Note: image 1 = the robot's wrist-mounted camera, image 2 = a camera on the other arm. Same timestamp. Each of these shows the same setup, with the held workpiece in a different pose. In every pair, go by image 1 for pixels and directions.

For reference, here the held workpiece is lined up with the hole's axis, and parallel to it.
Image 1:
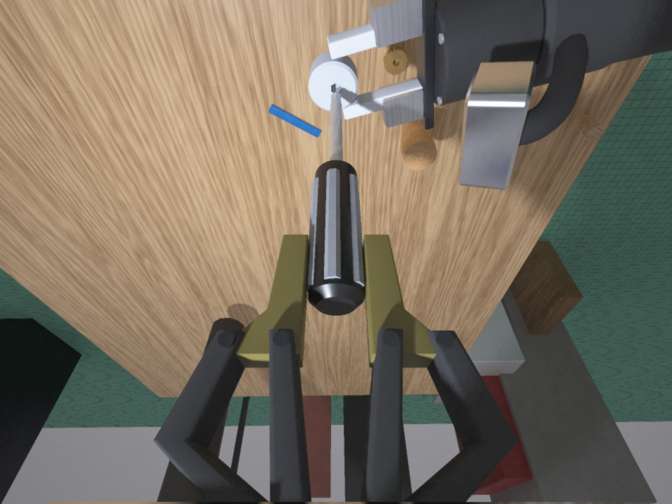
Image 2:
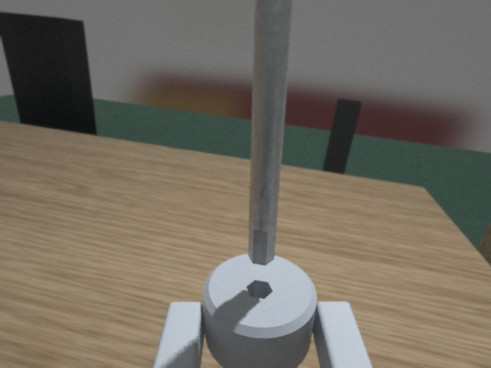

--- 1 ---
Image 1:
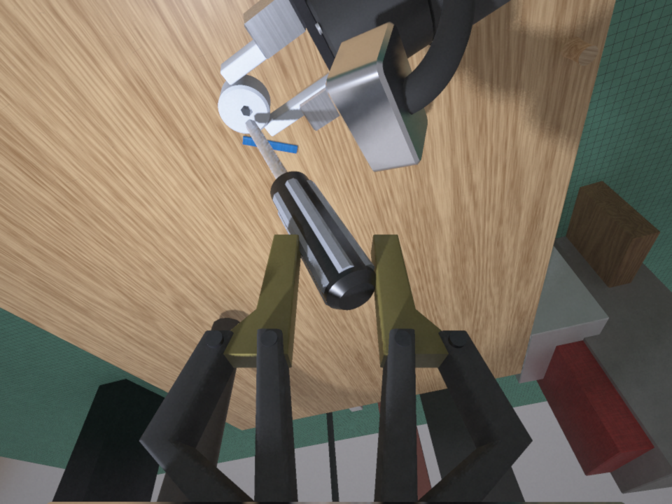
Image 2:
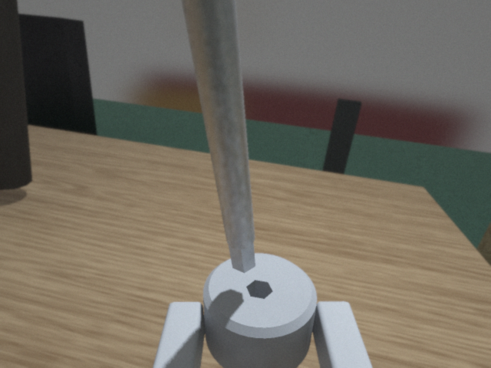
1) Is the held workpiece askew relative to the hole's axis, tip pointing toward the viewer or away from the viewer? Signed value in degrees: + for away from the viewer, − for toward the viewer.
10

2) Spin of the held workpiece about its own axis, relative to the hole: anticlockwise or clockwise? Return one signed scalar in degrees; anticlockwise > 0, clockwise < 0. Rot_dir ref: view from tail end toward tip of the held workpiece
-16
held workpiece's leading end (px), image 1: [250, 124]
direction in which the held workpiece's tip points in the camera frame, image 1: [-0.42, -0.66, 0.63]

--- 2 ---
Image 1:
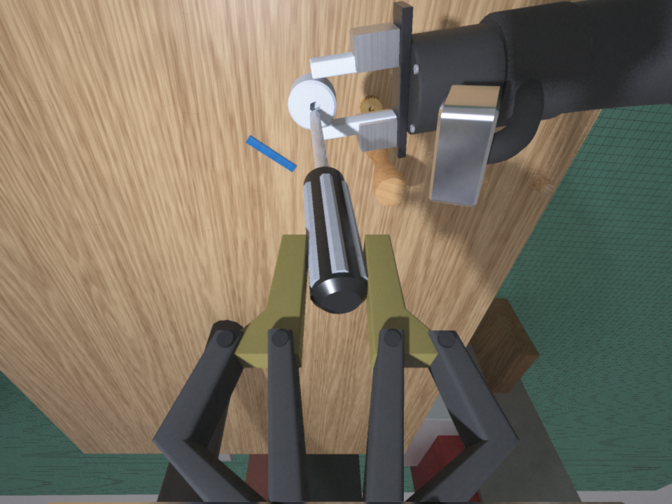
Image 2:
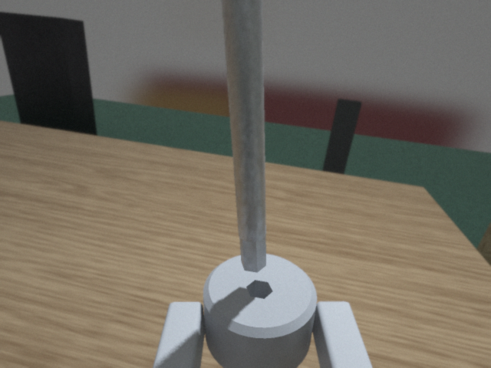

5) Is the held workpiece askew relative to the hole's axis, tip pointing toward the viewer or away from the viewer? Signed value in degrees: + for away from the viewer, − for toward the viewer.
-3

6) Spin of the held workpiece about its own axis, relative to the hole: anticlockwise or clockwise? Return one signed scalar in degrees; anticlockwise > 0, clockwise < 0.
-3
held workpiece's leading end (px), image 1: [314, 114]
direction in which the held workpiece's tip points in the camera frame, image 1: [-0.11, -0.73, 0.68]
